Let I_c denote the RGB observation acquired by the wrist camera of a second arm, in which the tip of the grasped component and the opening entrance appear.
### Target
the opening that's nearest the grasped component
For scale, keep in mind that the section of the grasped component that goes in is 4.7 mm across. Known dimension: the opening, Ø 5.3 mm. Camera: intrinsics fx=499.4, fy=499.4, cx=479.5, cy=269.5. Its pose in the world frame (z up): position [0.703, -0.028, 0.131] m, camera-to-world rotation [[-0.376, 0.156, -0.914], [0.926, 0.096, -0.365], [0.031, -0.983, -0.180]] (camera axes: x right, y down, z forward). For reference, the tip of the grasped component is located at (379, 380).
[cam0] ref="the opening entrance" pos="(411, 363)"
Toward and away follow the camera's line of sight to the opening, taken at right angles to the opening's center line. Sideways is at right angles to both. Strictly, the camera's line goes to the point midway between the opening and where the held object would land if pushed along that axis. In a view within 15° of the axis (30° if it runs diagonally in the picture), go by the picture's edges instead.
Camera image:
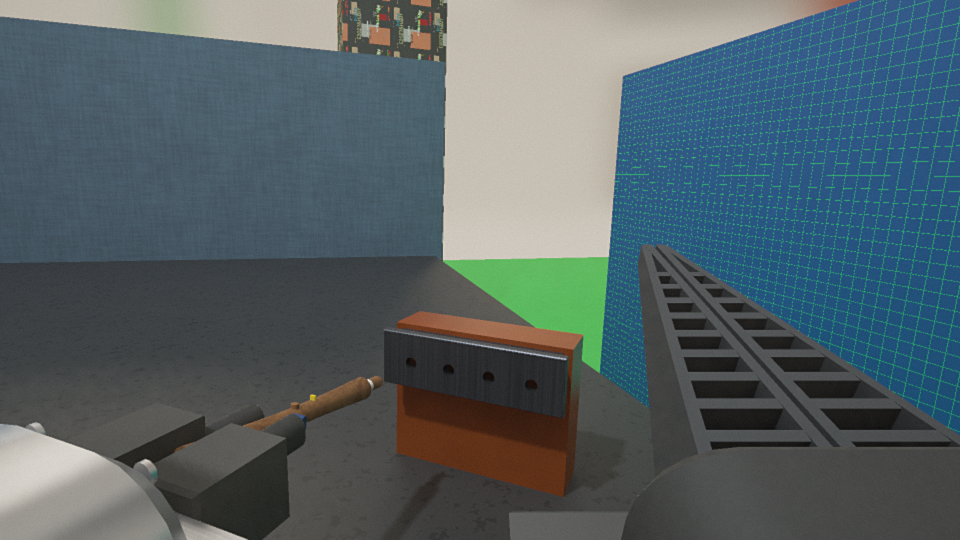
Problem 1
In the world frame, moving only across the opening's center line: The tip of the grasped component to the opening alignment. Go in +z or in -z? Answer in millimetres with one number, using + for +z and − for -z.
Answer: -1.2

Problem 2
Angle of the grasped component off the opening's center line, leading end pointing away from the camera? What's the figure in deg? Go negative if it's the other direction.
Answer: 5

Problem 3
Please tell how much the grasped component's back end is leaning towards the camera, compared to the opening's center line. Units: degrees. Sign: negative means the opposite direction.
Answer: 5

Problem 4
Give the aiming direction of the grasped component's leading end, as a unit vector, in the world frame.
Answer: [-0.99, -0.01, -0.13]

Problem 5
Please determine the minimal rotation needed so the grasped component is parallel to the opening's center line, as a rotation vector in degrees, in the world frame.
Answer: [0, 7, 0]

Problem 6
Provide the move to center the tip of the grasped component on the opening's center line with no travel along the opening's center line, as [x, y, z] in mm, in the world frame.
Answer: [0.0, 0.1, -1.2]
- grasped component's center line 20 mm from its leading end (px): (348, 394)
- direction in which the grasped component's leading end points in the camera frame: [0.36, -0.03, 0.93]
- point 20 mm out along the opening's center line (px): (386, 379)
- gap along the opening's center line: 25.0 mm
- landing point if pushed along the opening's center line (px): (410, 360)
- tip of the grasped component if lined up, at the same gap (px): (379, 383)
